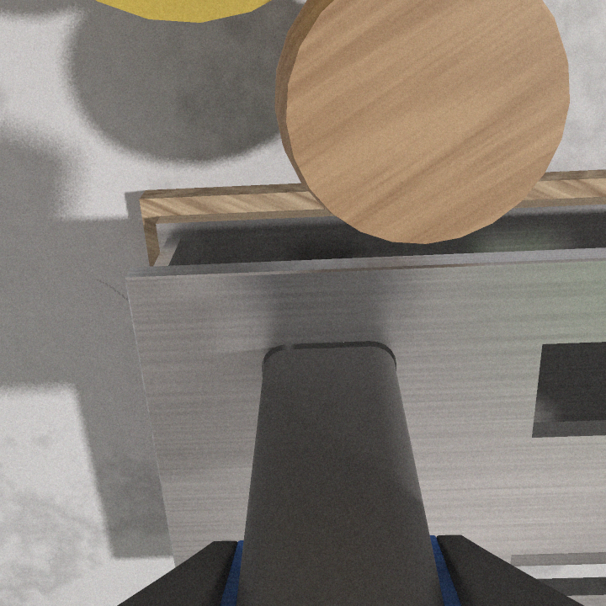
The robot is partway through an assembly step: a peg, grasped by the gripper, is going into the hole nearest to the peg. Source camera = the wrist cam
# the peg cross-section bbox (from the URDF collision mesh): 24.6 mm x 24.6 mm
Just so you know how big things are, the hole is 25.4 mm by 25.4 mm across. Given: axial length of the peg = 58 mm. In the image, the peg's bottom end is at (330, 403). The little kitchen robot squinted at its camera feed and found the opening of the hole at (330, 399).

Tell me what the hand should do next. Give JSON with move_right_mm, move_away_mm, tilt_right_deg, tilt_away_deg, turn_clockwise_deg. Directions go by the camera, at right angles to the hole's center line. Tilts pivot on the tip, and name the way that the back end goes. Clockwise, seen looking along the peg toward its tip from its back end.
{"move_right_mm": 0.0, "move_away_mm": 0.0, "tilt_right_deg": 0, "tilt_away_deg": 0, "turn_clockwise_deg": 0}
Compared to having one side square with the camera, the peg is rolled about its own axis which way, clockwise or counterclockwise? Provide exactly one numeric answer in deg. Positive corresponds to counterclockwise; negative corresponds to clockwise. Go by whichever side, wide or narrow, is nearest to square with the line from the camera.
-0.2
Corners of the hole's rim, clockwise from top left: (259, 345), (396, 339), (395, 450), (269, 454)
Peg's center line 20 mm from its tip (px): (333, 472)
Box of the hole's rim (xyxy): [259, 339, 396, 454]
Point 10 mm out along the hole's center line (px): (331, 431)
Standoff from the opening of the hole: 0.14 cm
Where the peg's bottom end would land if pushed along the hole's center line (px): (330, 399)
